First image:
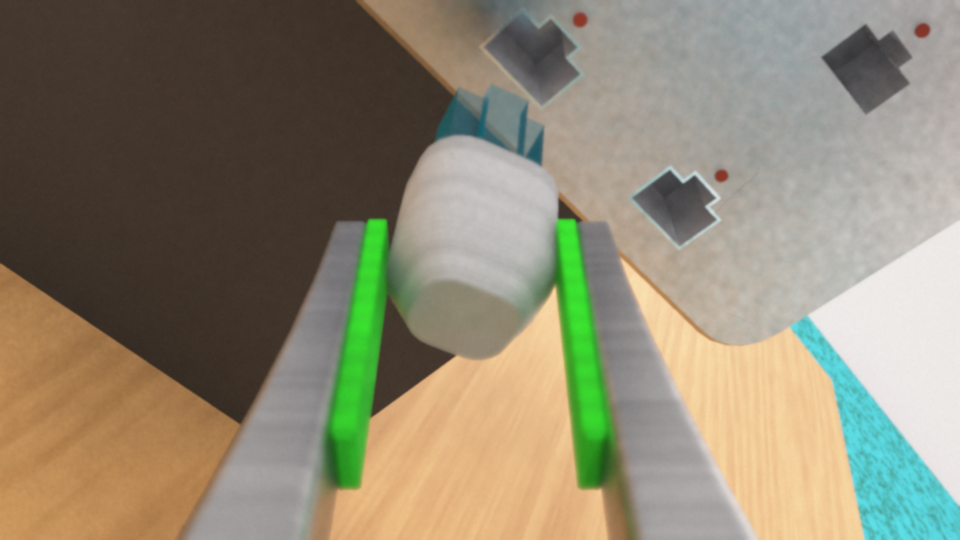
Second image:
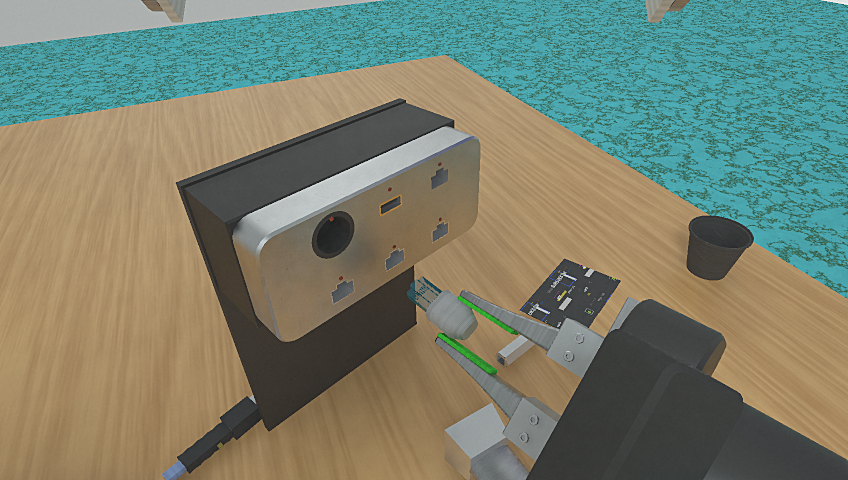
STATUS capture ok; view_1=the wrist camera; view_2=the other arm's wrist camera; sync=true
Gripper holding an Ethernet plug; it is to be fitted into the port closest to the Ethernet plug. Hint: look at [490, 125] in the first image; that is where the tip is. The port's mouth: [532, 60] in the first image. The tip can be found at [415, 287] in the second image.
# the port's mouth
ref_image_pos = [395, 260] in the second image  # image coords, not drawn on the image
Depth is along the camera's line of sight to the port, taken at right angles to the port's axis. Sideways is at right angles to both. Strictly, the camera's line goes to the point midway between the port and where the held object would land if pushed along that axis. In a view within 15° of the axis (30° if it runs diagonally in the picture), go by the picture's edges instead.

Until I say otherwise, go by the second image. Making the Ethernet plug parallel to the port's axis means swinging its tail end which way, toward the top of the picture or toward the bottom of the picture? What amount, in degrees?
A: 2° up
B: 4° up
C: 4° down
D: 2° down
B

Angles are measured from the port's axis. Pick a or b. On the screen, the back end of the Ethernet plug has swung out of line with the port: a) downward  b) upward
a

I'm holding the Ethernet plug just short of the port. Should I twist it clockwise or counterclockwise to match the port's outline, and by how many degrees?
Clockwise, 22 degrees.

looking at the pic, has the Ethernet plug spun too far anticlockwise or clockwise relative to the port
anticlockwise

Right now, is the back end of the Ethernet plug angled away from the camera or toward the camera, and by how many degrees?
Away from the camera, 6 degrees

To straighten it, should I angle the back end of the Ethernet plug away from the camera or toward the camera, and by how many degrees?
Toward the camera, 6 degrees

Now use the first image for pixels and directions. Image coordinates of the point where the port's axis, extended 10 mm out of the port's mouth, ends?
[535, 90]

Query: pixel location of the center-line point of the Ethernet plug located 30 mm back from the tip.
[468, 282]

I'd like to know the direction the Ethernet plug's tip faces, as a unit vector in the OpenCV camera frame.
[0.08, -0.64, 0.76]

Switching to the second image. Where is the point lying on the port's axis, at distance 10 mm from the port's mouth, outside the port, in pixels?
[408, 268]

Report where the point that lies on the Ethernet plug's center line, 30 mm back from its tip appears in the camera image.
[461, 323]

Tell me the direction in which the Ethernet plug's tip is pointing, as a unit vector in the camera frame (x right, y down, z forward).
[-0.70, -0.50, 0.52]

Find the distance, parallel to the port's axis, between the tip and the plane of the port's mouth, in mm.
18.3 mm

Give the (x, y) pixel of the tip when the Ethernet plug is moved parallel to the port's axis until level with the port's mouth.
[390, 270]

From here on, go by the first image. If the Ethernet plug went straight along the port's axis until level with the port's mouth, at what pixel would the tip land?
[489, 66]

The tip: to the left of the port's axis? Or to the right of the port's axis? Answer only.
left

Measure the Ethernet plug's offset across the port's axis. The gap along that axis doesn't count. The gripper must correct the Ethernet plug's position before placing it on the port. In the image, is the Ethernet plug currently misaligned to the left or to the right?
To the left

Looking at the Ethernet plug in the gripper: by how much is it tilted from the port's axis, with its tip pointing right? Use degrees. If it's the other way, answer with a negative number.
5

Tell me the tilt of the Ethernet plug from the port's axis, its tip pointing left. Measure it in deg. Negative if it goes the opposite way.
-5
